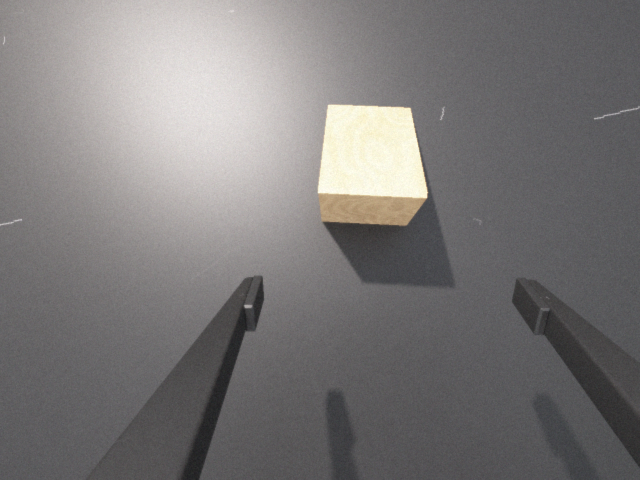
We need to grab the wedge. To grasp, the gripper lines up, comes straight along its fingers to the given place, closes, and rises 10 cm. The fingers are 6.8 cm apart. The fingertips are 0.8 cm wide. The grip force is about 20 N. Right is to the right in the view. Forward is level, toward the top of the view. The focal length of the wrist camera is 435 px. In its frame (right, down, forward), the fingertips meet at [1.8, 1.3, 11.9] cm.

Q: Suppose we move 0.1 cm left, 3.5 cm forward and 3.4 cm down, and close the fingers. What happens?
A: It's held firmly, and lifts cleanly.

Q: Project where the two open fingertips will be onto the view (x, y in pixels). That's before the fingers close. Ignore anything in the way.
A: [276, 198] and [463, 199]

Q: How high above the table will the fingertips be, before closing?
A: 2.0 cm
